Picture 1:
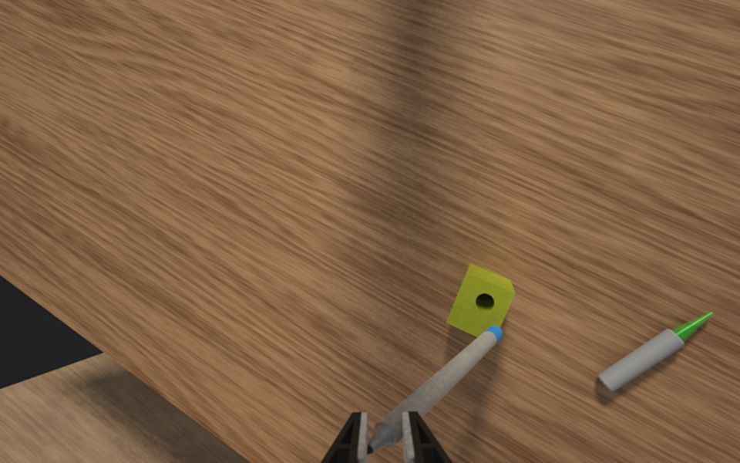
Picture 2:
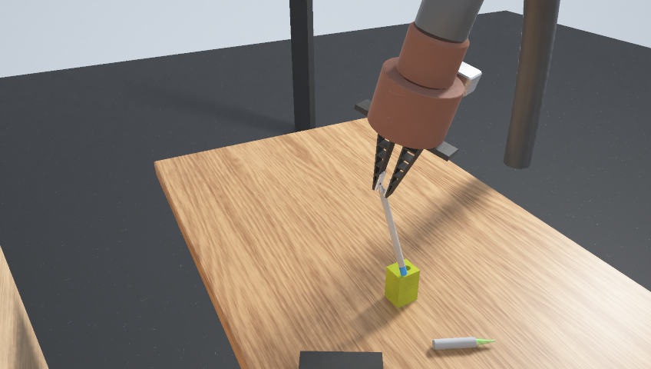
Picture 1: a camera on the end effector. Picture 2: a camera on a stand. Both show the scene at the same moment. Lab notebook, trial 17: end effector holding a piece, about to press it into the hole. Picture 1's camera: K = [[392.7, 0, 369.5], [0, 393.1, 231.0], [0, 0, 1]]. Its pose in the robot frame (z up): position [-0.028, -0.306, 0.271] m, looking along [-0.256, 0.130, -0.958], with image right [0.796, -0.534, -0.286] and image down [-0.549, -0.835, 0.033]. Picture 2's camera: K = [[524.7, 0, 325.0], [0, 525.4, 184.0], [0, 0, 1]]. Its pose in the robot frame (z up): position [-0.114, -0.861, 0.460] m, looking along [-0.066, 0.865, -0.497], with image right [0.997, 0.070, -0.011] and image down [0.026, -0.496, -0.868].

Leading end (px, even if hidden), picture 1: (495, 332)
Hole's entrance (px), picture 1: (484, 302)
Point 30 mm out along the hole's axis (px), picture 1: (484, 315)
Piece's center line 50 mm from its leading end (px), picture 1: (461, 364)
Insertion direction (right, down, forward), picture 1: [0.29, -0.03, 0.96]
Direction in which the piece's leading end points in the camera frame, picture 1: [0.56, -0.07, 0.82]
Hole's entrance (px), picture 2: (406, 267)
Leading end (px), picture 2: (404, 274)
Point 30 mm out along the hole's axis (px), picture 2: (408, 248)
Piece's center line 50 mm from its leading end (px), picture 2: (394, 238)
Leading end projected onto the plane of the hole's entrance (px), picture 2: (404, 276)
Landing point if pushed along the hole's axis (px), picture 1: (495, 331)

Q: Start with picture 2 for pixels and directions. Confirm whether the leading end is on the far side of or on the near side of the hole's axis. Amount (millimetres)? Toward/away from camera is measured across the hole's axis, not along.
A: Near side, 16.4 mm

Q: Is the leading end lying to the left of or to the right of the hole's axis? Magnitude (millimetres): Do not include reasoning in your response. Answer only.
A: Left, 2.0 mm

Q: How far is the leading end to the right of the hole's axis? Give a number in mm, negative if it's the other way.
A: -2.0

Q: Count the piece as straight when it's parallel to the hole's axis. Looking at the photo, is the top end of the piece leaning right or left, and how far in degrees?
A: Left, 17°

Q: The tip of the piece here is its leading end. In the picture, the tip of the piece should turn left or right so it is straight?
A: left

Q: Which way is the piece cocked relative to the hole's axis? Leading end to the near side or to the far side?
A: Near side

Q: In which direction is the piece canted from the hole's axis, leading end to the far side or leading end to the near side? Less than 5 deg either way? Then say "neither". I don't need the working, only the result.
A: Near side
